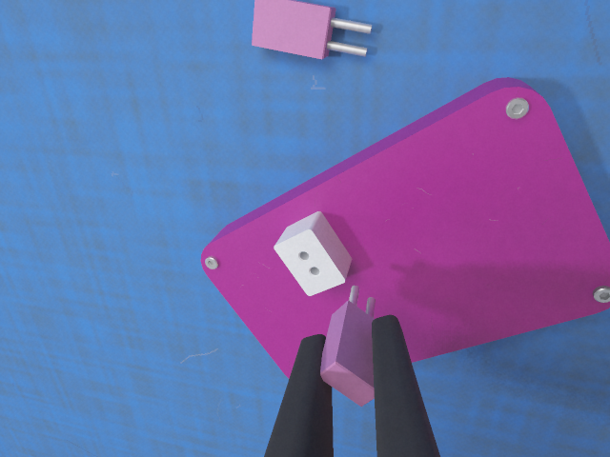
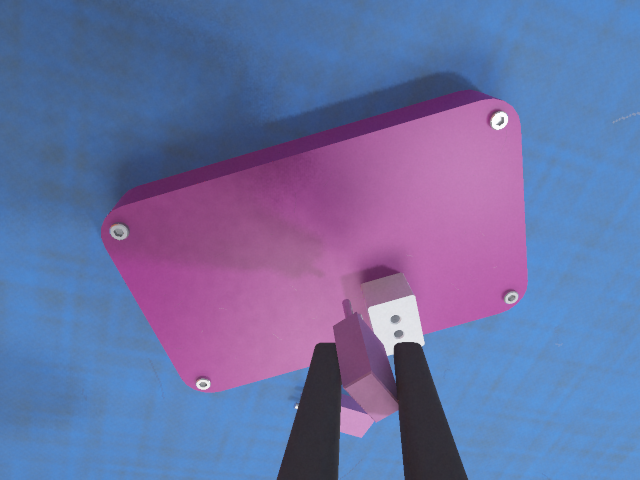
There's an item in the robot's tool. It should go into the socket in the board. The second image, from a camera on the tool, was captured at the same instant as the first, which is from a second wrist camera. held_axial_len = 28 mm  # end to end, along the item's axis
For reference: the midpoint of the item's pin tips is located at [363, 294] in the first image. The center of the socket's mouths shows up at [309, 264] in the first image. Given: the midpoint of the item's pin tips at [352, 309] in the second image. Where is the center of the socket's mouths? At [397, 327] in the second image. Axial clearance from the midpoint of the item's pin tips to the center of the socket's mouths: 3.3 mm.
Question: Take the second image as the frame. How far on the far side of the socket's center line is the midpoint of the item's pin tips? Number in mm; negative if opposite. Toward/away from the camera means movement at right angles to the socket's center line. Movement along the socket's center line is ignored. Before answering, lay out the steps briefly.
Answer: The second image: tip at [352, 309], socket at [397, 327]
The first image: tip at [363, 294], socket at [309, 264]
Let g be the gap along the axis, d the offset away from the second image's camera, and s the offset to the right in the second image
s ≈ -9.0 mm
In the second image it looks -7.5 mm out along the axis: 0.66 g + 0.75 d + 0.04 s = -7.5
In the first image it looks 1.0 mm out along the axis: 0.59 g - 0.42 d + 0.69 s = 1.0
Solving: g = 3.3 mm, d = -12.5 mm
So: -12.5

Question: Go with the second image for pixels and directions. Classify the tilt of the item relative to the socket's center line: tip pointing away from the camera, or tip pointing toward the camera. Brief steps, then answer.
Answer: If it were straight, the item would be seen about 38° from end-on
It's seen about 35° from end-on
Its back end leans 38 - 35 = 3° toward the camera, so its tip points away from the camera
So: away

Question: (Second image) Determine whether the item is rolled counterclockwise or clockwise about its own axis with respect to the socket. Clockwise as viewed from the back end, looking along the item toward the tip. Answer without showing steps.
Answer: counterclockwise

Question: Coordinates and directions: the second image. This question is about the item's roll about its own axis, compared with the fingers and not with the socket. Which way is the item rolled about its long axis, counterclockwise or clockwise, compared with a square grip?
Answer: counterclockwise
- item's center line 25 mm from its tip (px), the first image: [350, 372]
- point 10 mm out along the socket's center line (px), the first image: [298, 286]
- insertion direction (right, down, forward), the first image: [0.26, -0.46, 0.85]
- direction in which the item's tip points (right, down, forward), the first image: [0.22, -0.49, 0.85]
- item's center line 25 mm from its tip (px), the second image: [370, 385]
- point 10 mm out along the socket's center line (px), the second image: [408, 353]
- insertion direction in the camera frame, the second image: [-0.10, -0.46, 0.88]
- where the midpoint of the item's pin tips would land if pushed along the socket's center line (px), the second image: [349, 301]
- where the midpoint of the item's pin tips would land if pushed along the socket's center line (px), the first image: [365, 286]

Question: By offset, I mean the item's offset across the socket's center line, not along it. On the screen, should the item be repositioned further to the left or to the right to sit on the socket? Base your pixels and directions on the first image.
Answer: It should be repositioned further to the left.
